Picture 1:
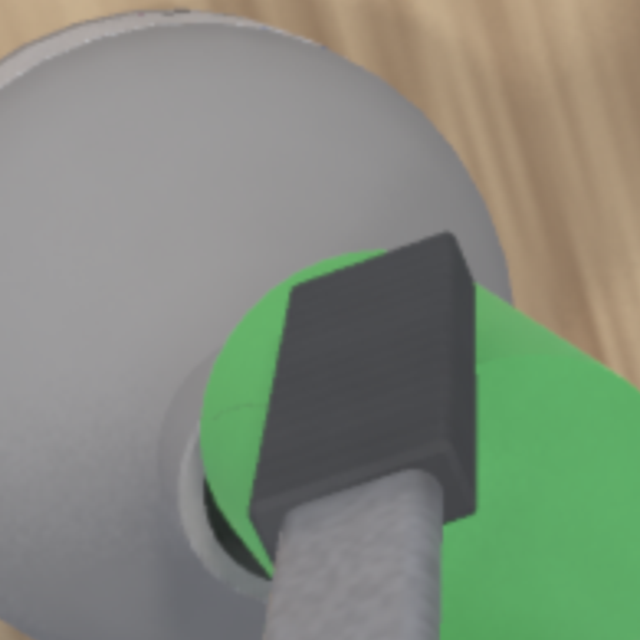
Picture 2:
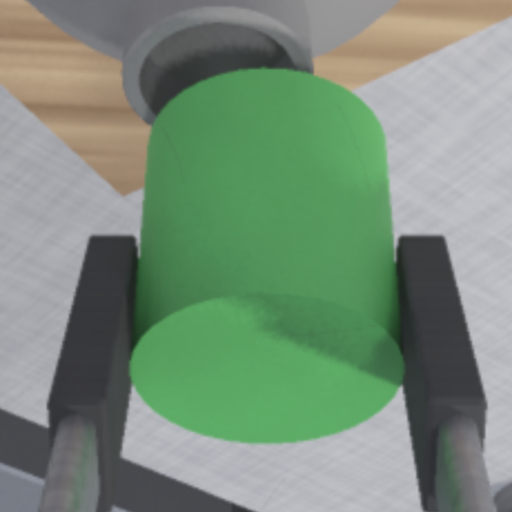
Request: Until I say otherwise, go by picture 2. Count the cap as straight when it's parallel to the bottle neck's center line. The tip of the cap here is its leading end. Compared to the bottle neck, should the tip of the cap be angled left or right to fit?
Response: Left.

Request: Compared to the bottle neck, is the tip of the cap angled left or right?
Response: Right.

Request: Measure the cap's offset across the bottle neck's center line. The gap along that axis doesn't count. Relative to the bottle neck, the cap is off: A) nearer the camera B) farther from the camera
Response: B

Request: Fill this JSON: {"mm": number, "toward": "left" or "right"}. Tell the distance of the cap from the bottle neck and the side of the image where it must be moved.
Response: {"mm": 5.6, "toward": "left"}

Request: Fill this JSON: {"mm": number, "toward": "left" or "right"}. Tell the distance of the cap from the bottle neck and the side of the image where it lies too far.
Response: {"mm": 5.6, "toward": "right"}

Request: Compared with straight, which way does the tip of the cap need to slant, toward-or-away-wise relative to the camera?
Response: Away from the camera
